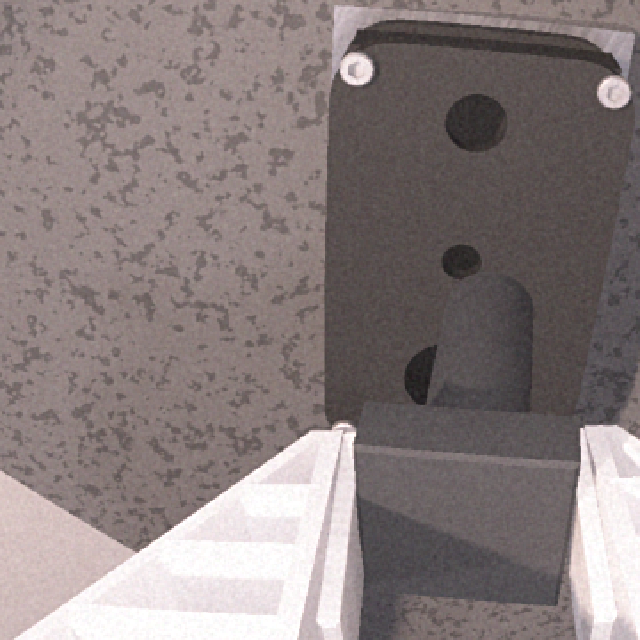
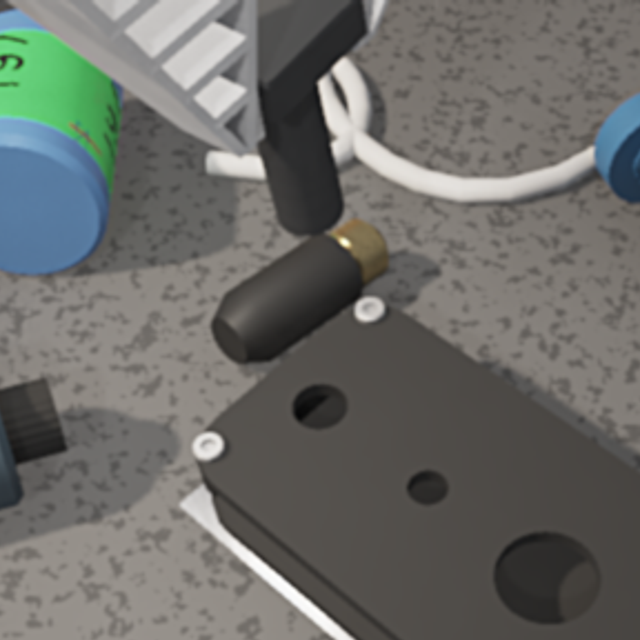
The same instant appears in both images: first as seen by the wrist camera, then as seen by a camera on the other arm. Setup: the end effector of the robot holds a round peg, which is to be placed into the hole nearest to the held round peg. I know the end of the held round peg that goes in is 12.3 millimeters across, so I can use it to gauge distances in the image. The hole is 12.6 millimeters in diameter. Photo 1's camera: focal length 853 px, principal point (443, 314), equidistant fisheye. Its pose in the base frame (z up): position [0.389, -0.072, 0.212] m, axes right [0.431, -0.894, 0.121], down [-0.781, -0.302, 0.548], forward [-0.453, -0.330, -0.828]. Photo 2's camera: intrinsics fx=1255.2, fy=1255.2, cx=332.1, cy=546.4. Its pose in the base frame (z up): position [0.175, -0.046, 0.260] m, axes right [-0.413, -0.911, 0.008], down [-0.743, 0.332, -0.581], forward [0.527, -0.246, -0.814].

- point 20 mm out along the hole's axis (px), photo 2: (311, 348)
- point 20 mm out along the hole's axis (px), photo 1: (479, 161)
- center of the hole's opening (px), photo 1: (476, 123)
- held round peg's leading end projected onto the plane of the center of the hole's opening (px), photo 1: (477, 146)
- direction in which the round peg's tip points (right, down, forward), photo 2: [0.15, 0.44, 0.89]
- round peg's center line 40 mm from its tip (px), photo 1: (464, 516)

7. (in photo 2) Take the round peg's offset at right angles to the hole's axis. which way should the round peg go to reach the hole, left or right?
left

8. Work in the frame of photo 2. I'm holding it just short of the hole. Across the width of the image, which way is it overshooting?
To the right.
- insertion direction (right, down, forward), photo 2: [0.08, 0.50, 0.86]

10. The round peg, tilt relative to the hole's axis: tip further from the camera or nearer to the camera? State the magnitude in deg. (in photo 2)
further, 4°

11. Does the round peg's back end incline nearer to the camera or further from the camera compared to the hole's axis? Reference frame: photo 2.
nearer
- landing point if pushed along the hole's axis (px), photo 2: (337, 416)
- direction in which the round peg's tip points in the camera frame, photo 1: [0.11, -0.53, 0.84]
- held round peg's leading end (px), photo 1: (489, 310)
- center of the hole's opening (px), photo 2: (319, 406)
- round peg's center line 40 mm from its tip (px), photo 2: (264, 28)

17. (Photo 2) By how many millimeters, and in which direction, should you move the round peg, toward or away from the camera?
3.4 mm away from the camera

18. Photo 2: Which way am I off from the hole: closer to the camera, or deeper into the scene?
Closer to the camera.
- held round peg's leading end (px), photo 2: (310, 209)
